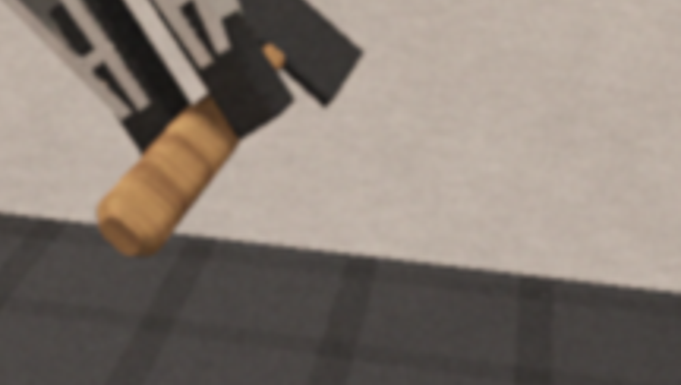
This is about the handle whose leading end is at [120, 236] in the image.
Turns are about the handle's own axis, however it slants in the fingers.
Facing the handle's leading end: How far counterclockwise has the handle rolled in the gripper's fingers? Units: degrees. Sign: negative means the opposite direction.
15
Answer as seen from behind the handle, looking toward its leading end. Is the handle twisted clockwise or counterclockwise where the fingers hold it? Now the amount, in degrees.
15° clockwise
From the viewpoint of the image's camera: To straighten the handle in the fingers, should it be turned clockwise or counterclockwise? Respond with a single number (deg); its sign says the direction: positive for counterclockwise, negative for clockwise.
-15
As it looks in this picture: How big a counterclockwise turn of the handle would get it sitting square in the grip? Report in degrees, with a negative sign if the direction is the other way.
-15
